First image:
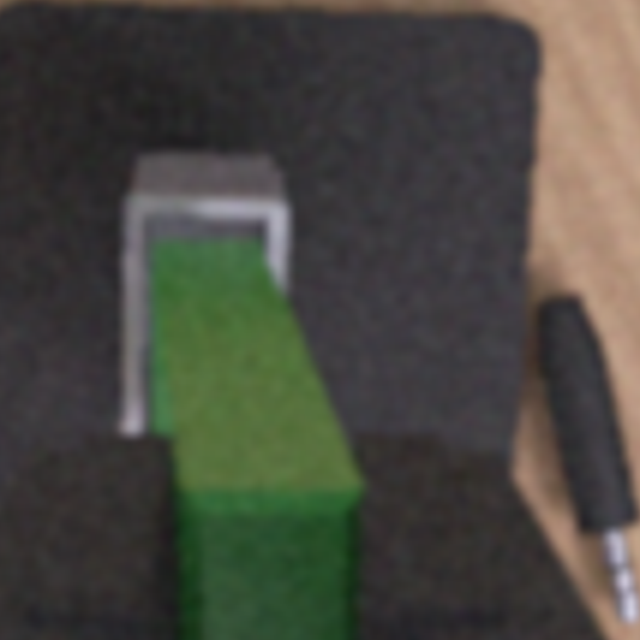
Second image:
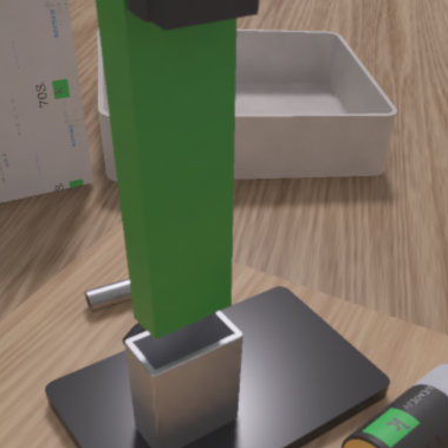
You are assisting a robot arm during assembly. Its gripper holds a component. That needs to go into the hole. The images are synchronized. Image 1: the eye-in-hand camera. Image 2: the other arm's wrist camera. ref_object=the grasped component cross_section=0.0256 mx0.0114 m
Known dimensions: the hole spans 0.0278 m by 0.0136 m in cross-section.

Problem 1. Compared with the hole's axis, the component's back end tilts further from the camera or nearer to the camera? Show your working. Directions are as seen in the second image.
If it were straight, the component would be seen about 48° from end-on
It's seen about 50° from end-on
Its back end leans 50 - 48 = 2° further from the camera, so its tip points nearer to the camera
=> further

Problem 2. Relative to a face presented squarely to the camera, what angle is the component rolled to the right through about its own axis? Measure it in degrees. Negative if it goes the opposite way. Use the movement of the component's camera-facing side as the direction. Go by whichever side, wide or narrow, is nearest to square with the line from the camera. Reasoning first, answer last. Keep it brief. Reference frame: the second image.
Across its tip, its midline runs from (148, 330) to (216, 300)
Square to the camera, that would run from (142, 316) to (224, 313)
So it's rolled about 32° to the right
=> 32

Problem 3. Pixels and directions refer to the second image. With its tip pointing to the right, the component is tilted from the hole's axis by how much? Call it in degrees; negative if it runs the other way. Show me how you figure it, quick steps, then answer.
Tip at (183, 314)
50 mm back along its center line: (175, 148)
If it were straight, that would be at (178, 152)
The difference has a component of 3.1 px to the left
At about 4.39 px/mm, that's 3.1 / 4.39 = 0.7 mm
Its back end leans asin(0.7 / 50) = 1° that way, so its tip points to the right
=> 1
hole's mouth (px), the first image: (204, 339)
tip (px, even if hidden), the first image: (206, 356)
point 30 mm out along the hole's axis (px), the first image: (205, 400)
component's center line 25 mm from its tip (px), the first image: (217, 411)
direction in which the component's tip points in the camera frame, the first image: [-0.07, -0.28, 0.96]
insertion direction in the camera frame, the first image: [-0.03, -0.28, 0.96]
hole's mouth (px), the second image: (184, 337)
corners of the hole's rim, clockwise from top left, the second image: (131, 341), (211, 308), (236, 333), (155, 370)
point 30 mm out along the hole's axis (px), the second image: (182, 255)
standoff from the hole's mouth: 8.9 mm
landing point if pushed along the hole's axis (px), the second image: (184, 337)
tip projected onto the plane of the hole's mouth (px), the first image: (205, 339)
